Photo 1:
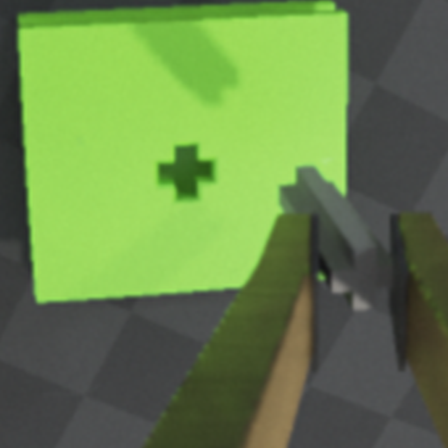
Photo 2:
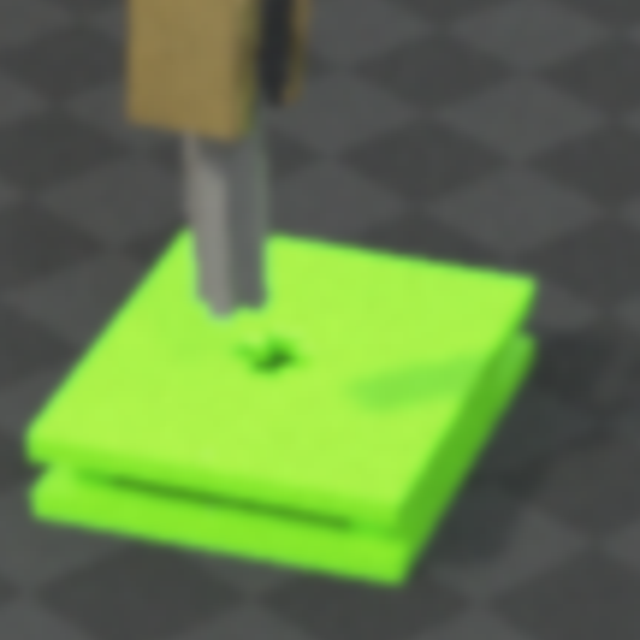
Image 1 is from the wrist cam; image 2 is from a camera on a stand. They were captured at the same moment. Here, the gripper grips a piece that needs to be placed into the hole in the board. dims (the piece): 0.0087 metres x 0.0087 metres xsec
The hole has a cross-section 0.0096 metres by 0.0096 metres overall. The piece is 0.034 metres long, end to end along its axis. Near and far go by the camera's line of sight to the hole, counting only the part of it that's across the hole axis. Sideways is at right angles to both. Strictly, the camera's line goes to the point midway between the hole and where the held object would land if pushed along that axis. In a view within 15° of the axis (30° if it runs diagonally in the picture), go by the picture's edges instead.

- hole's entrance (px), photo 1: (186, 172)
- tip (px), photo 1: (305, 191)
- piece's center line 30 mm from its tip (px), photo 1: (356, 267)
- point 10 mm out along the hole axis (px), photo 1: (195, 193)
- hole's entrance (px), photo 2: (274, 352)
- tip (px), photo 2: (232, 302)
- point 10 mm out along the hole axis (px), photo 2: (271, 282)
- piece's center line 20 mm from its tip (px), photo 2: (224, 152)
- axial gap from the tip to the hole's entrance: 16.7 mm
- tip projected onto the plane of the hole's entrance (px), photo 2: (238, 421)
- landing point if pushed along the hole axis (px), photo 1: (282, 158)
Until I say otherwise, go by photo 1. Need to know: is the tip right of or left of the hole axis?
right
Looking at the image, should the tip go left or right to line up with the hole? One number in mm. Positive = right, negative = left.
-15.1
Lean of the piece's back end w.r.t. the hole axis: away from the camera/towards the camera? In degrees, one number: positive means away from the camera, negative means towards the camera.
0
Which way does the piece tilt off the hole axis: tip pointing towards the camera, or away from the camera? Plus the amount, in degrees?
0 deg
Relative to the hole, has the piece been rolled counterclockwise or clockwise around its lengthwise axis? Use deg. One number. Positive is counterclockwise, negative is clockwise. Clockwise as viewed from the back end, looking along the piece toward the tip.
0
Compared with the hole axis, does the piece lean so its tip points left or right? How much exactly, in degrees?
0 deg
